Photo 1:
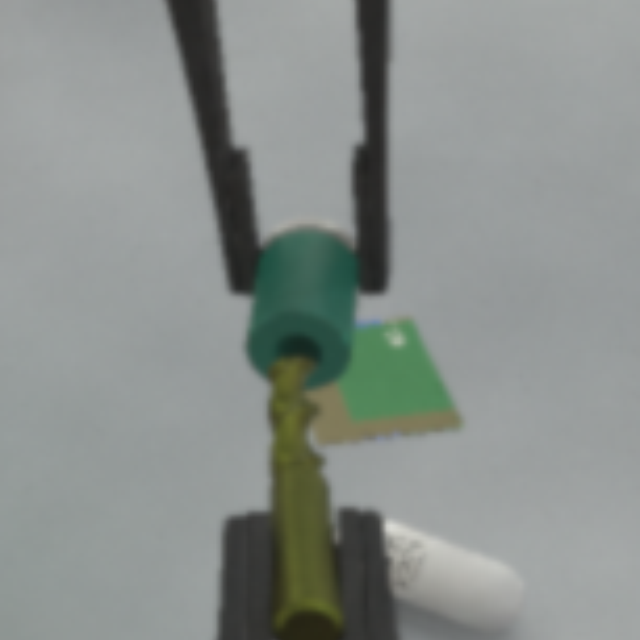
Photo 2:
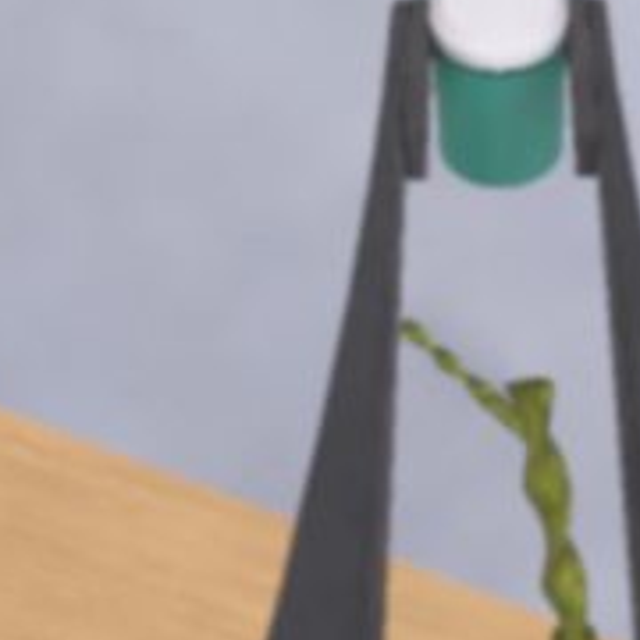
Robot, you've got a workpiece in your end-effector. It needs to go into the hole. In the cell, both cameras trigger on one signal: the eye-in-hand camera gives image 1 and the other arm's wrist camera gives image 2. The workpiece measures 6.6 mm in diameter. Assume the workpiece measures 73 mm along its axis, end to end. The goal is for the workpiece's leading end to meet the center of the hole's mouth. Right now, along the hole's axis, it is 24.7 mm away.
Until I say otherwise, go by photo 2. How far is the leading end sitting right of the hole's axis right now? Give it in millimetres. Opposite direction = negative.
3.3
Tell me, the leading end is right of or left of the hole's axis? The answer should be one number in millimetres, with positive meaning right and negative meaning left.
3.3
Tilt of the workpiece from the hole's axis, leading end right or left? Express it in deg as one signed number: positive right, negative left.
-8
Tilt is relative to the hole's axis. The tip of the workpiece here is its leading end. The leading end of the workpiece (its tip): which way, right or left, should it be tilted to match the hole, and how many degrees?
Right, 8°
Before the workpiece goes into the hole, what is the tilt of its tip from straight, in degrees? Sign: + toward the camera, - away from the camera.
-23°
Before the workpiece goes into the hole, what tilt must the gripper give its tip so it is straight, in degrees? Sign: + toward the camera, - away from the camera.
+23°
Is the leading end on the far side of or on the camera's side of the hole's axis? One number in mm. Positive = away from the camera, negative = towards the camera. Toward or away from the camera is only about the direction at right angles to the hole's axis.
-19.1
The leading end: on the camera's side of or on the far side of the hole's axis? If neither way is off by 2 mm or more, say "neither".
camera's side
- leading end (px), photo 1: (291, 369)
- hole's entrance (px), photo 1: (297, 353)
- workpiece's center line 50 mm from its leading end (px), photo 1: (302, 527)
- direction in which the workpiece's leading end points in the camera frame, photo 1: [-0.01, -0.44, 0.90]
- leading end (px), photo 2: (528, 384)
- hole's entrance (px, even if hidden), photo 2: (500, 143)
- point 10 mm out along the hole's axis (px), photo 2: (501, 195)
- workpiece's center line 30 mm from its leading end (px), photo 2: (561, 573)
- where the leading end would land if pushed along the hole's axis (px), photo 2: (528, 263)
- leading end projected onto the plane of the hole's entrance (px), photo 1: (308, 251)
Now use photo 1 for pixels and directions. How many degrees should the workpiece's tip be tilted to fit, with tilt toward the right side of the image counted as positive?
4°
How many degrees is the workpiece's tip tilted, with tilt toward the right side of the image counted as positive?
-4°
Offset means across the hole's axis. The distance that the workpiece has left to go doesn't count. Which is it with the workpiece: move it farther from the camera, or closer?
Move it farther from the camera, 19.4 mm.
